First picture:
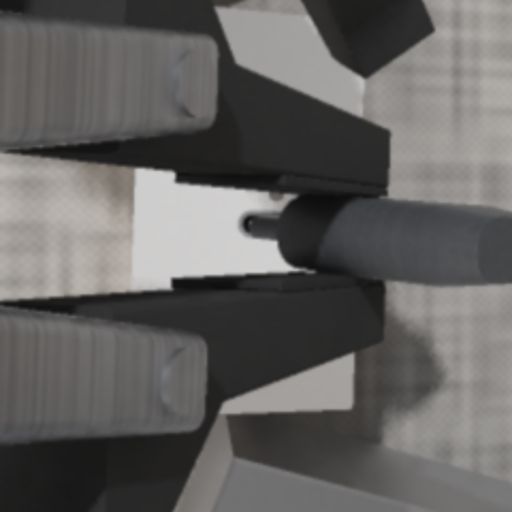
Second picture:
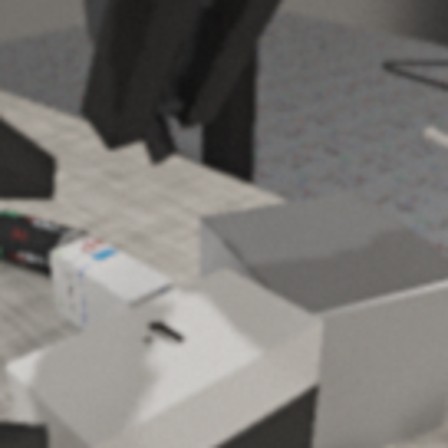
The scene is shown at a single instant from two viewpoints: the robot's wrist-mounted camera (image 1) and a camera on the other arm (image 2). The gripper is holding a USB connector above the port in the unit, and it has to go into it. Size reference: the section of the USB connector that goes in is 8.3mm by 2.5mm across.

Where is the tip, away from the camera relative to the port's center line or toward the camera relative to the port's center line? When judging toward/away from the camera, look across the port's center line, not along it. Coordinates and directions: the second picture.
toward
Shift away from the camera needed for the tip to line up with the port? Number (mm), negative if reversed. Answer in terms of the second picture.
1.7
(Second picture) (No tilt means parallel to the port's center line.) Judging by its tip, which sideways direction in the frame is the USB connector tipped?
Right
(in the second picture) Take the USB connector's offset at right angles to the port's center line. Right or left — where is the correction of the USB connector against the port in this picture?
Left
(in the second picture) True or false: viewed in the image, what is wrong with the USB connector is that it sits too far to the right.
True
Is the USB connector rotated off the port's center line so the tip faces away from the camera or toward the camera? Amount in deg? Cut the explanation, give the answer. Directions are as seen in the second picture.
toward, 30.0 deg
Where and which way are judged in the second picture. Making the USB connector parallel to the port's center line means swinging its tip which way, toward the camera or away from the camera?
away
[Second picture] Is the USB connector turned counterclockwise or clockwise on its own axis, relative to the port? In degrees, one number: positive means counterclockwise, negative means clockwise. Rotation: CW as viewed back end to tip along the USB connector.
0.0
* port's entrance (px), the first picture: [275, 224]
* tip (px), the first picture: [279, 227]
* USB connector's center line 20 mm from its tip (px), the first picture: [414, 240]
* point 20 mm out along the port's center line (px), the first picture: [287, 227]
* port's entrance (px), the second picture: [166, 332]
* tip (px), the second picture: [167, 159]
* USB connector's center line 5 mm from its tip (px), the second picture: [157, 132]
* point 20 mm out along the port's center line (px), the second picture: [162, 241]
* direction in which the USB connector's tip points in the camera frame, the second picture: [0.35, 0.94, 0.06]
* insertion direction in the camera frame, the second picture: [-0.03, 0.85, 0.53]
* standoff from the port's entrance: 36.5 mm
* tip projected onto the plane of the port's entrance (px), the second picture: [171, 337]
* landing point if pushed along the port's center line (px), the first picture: [259, 222]
